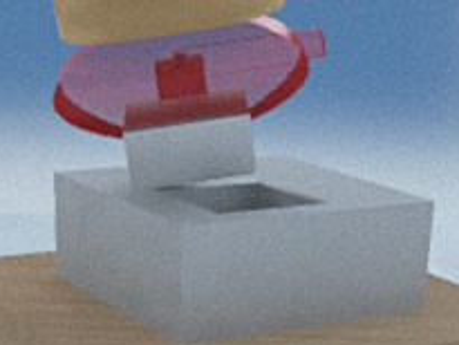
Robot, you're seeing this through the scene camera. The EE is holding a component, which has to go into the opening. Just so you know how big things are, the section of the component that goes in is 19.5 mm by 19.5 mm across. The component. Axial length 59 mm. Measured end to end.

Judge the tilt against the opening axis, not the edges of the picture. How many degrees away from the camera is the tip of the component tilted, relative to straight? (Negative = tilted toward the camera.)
6°
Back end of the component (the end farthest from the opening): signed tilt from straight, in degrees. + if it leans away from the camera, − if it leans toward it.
-6°
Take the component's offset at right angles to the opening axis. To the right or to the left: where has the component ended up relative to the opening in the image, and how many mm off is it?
To the left, 8 mm
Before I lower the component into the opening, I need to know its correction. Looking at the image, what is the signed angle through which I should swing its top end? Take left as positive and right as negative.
-10°
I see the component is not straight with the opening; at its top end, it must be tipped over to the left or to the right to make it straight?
It must be tipped to the right.
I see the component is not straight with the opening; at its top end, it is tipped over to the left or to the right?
It is tipped to the left.
